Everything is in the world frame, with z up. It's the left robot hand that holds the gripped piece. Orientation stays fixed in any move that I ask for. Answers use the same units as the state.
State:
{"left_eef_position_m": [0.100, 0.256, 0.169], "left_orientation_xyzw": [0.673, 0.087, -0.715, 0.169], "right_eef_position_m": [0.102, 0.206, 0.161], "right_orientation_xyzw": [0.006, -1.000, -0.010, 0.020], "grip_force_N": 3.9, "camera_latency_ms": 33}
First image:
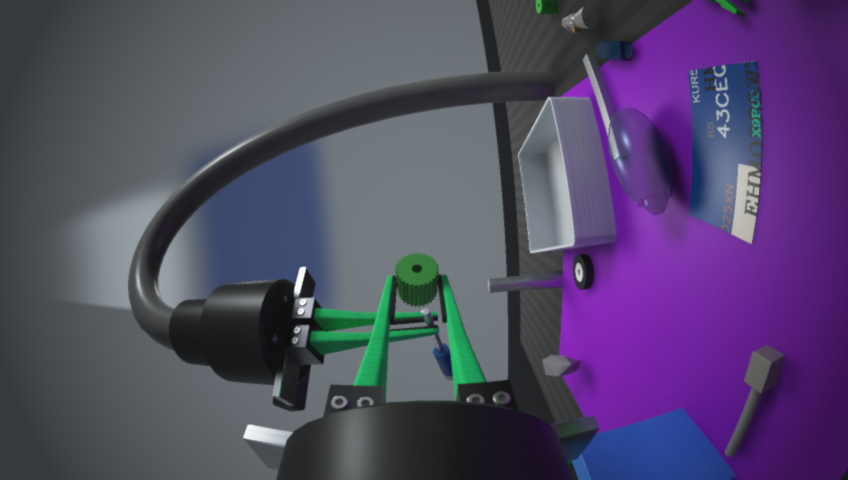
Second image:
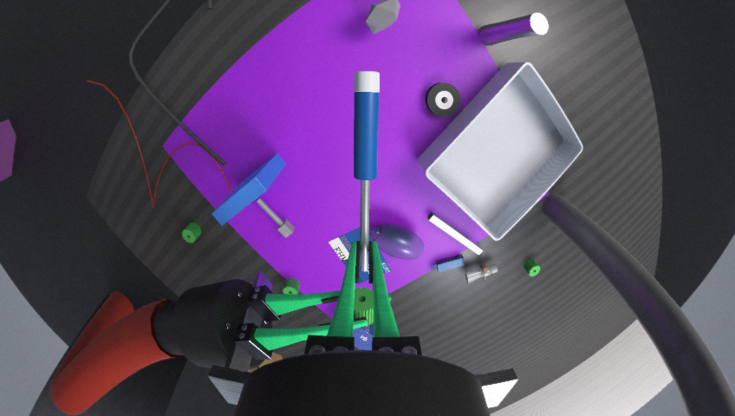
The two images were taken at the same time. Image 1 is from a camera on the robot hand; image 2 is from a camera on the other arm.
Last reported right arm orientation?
[0.006, -1.000, -0.010, 0.020]
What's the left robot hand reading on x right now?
0.100 m
